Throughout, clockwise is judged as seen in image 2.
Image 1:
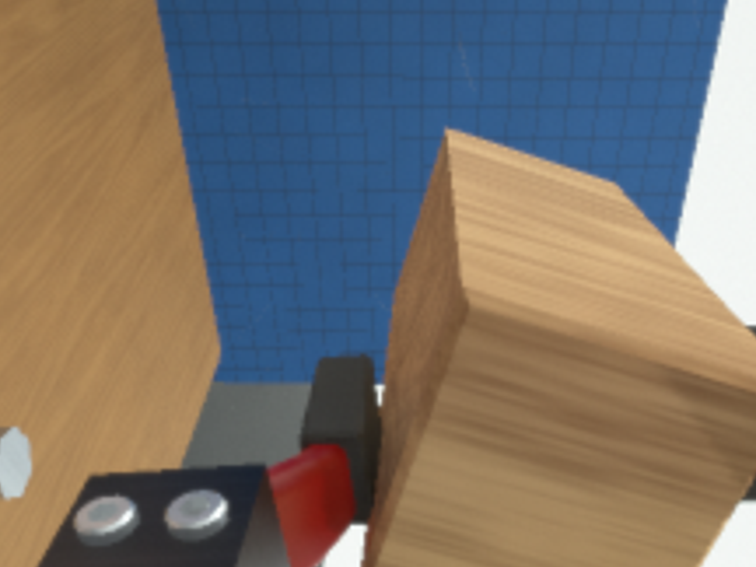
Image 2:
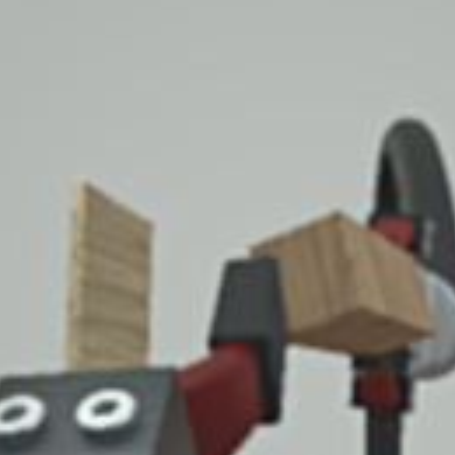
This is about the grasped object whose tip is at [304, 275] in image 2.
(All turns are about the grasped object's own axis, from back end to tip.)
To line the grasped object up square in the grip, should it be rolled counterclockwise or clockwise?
clockwise
